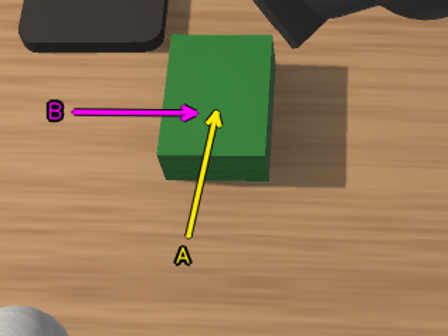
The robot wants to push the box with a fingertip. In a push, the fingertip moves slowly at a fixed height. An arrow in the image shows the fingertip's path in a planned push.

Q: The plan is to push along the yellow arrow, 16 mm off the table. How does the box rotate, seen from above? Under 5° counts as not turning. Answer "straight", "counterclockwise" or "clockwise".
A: straight
